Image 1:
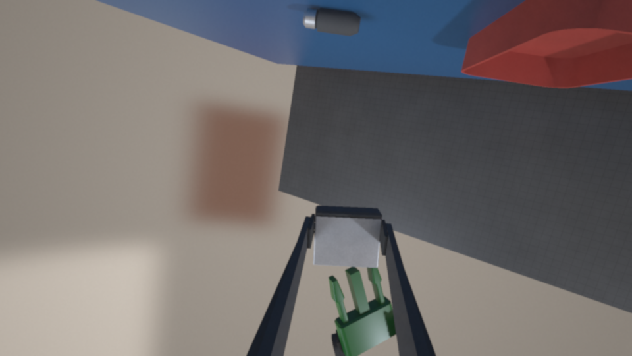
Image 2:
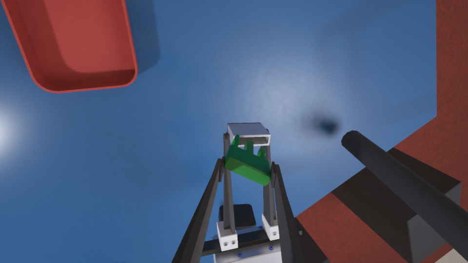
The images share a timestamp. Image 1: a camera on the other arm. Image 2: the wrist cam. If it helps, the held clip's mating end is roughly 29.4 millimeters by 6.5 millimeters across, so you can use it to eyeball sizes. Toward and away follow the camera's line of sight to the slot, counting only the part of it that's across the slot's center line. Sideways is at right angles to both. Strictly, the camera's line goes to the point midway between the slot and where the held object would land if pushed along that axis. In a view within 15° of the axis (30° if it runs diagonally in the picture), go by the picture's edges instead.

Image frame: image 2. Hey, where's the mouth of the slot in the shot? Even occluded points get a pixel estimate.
(252, 140)
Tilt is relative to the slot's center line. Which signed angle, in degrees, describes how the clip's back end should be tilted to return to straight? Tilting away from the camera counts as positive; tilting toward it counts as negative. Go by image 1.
-5°
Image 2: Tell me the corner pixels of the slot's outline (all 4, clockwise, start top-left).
(235, 137), (268, 136), (267, 143), (235, 145)
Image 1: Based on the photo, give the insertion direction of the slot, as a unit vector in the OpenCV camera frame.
[0.04, -0.98, -0.20]
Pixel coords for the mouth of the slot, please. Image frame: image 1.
(344, 261)
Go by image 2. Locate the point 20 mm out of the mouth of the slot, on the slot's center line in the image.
(259, 151)
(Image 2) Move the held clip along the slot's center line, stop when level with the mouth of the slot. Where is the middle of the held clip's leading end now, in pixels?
(247, 141)
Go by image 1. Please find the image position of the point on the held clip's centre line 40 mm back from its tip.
(368, 331)
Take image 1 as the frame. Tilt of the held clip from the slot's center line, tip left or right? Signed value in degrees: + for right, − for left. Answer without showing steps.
-17
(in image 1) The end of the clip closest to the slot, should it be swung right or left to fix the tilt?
It should be swung right.
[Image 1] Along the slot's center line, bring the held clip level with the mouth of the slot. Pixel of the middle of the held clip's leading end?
(352, 262)
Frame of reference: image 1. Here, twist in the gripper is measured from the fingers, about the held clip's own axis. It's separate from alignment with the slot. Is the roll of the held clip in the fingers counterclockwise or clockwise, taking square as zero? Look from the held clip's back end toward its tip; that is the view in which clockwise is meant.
clockwise
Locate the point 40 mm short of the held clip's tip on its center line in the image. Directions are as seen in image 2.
(247, 166)
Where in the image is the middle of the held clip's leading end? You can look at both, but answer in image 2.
(248, 143)
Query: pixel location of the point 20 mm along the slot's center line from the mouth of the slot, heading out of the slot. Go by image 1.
(342, 295)
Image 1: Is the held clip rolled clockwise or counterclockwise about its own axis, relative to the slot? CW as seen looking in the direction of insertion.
clockwise
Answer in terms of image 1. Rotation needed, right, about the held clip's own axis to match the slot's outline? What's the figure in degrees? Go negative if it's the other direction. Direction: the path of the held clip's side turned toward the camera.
-21
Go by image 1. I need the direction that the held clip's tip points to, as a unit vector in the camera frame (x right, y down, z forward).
[-0.26, -0.94, -0.23]
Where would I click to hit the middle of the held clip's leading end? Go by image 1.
(352, 269)
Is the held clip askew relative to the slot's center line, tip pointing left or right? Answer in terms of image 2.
right
